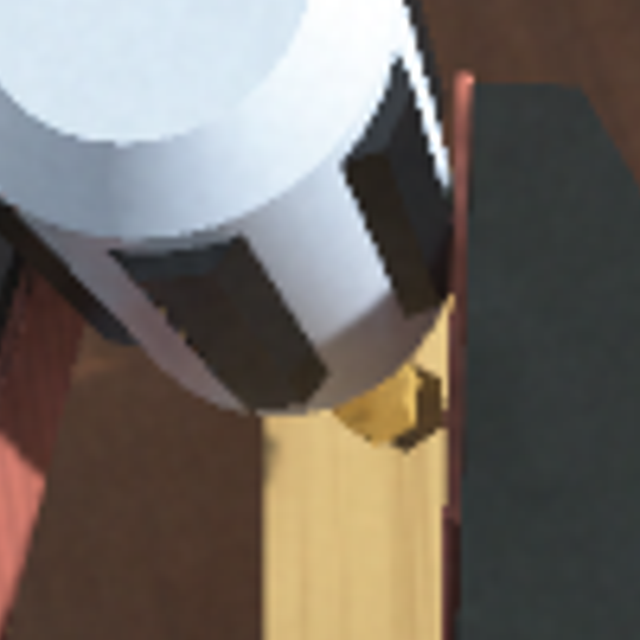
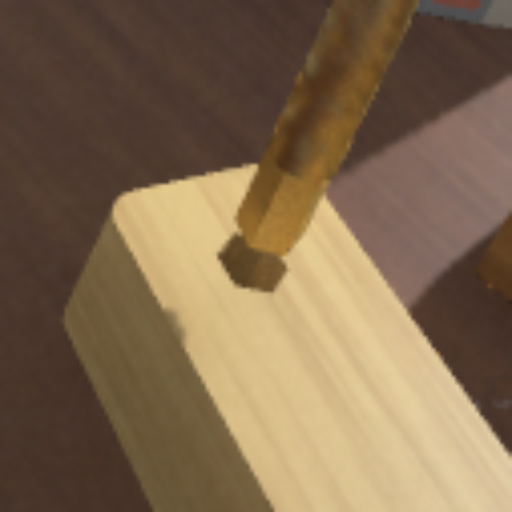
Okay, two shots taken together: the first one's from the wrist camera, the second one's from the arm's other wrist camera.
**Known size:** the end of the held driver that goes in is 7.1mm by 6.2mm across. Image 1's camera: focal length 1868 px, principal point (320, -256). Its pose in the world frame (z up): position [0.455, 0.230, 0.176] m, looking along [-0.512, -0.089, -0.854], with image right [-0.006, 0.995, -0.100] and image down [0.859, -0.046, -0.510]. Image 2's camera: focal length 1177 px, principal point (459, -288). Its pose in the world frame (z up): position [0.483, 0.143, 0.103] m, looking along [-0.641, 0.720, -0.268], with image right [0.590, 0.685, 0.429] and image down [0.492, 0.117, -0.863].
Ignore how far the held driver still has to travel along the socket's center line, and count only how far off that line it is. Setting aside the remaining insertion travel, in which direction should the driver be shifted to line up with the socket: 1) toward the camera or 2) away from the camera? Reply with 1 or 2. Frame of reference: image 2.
2
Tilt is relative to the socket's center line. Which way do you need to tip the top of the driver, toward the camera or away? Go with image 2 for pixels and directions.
away
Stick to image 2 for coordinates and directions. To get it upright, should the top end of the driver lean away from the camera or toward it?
away
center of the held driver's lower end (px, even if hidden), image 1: (379, 401)
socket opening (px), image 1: (403, 403)
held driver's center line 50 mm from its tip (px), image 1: (276, 216)
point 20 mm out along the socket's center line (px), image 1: (386, 347)
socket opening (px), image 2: (252, 262)
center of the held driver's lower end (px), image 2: (267, 230)
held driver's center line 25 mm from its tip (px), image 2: (362, 30)
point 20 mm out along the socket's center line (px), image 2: (332, 109)
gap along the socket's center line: 5.8 mm
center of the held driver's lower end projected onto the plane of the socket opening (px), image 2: (244, 273)
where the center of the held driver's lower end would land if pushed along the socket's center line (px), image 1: (384, 416)
